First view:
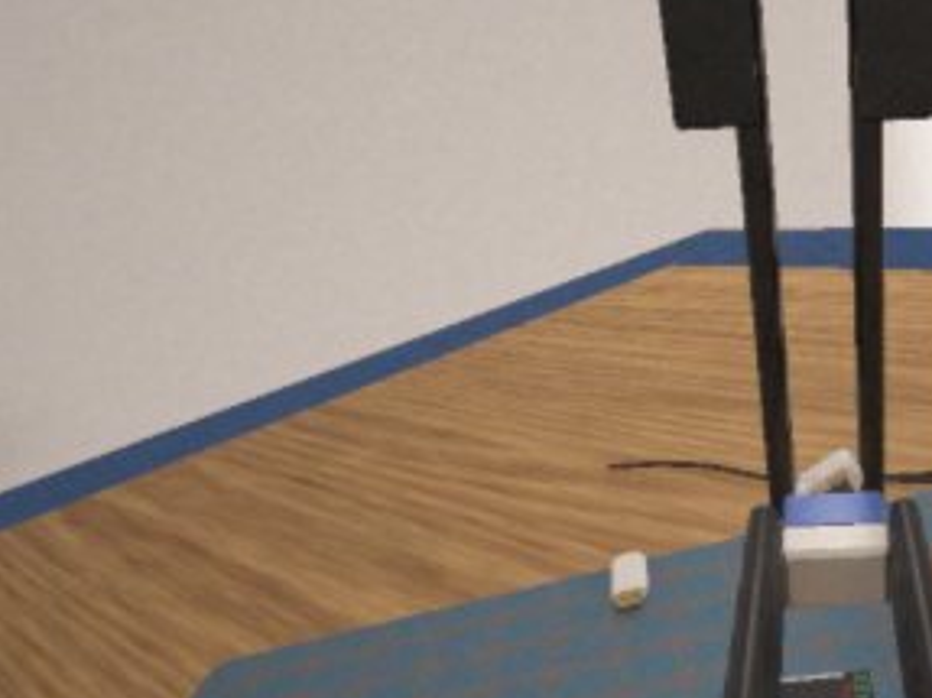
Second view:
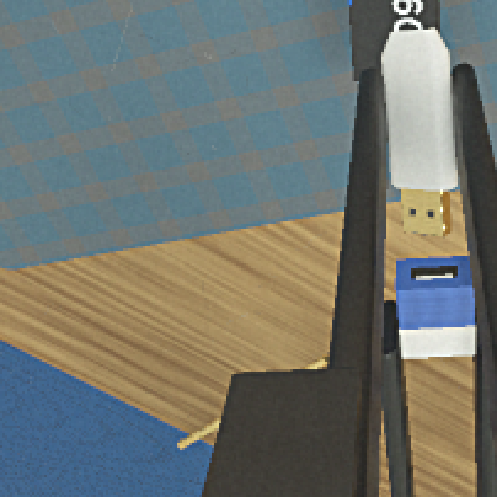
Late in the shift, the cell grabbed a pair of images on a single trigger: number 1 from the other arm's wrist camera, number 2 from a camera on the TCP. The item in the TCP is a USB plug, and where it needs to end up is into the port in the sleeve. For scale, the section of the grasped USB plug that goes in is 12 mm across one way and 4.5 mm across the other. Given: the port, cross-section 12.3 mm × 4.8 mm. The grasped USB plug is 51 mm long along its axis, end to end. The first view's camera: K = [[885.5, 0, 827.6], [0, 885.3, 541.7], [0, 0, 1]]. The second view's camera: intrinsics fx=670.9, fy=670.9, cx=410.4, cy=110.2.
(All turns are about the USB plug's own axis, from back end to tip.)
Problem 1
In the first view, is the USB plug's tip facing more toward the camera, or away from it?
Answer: Toward
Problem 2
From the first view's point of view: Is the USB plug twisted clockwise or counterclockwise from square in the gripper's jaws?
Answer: Counterclockwise
